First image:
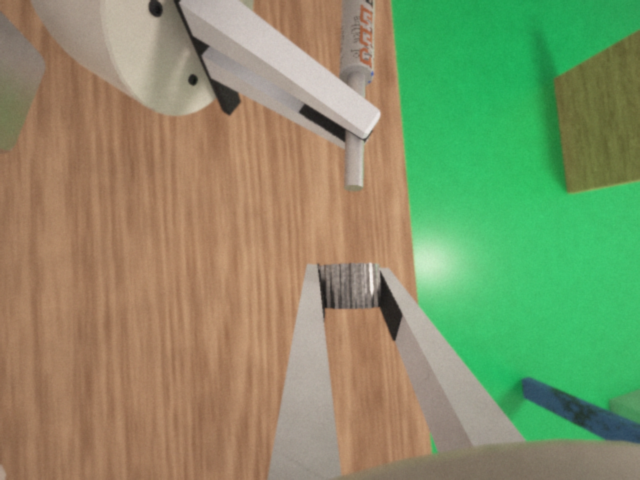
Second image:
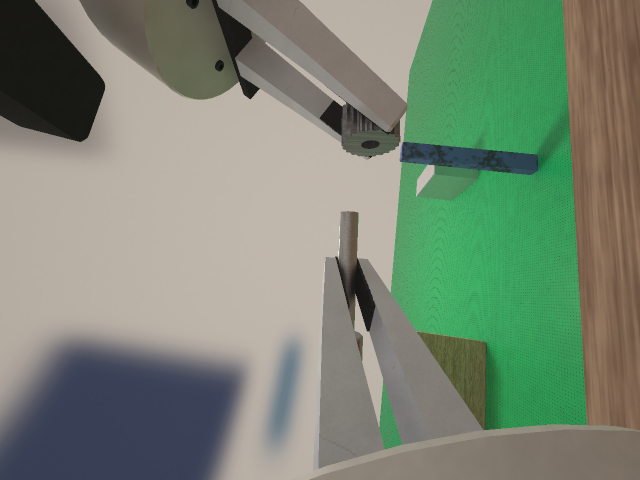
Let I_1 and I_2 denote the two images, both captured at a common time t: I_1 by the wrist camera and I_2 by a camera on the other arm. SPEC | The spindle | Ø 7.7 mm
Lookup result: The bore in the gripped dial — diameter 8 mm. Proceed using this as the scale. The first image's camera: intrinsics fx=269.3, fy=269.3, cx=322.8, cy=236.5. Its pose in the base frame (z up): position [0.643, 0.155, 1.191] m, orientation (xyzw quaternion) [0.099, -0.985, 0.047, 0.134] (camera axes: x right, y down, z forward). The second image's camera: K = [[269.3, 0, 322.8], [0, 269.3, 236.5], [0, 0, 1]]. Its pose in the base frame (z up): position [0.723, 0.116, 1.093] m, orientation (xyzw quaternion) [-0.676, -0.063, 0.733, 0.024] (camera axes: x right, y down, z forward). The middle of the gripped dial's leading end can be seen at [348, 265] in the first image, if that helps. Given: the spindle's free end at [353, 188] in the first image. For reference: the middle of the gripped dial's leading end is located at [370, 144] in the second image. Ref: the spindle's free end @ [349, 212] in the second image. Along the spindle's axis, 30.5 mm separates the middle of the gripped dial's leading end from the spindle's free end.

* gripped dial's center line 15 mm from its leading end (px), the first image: [350, 303]
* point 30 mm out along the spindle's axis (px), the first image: [351, 263]
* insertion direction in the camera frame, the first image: [0.04, -0.98, 0.17]
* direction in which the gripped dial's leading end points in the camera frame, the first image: [-0.02, -0.98, 0.18]
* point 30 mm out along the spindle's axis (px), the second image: [352, 143]
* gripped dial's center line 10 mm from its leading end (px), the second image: [370, 123]
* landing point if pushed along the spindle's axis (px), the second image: [368, 214]
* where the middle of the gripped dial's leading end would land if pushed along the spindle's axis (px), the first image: [350, 194]
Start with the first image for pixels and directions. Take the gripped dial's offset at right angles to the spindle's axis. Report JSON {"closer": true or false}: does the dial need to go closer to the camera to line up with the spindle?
{"closer": true}
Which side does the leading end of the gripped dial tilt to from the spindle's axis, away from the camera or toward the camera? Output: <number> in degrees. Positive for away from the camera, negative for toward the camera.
0
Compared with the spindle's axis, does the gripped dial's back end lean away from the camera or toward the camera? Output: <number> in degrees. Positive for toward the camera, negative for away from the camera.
0
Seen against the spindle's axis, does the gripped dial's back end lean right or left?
right
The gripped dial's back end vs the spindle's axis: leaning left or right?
right
